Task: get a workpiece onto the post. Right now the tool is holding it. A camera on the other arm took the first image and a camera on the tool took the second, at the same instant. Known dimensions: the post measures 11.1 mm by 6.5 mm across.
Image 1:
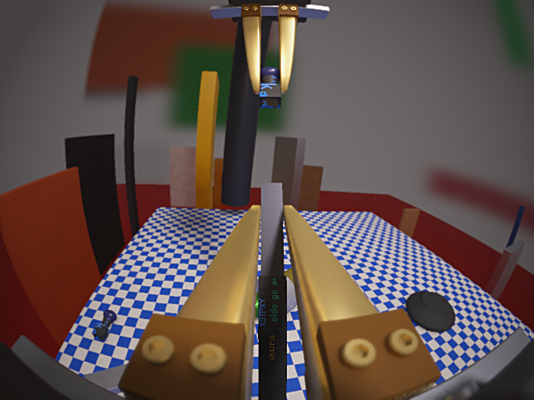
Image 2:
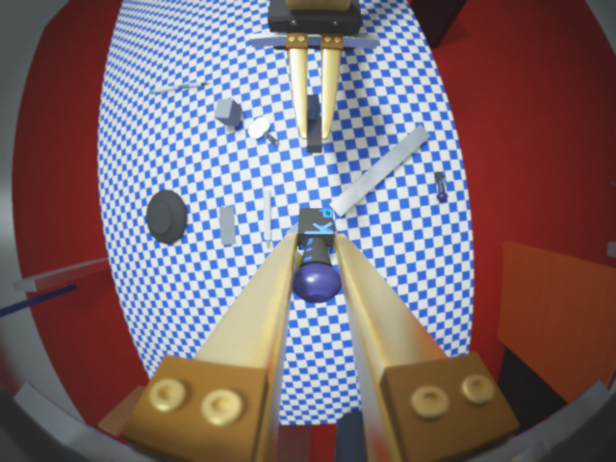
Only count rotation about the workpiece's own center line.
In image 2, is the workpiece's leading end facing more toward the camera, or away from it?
away
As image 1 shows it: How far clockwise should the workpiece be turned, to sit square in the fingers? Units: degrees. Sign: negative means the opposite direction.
0
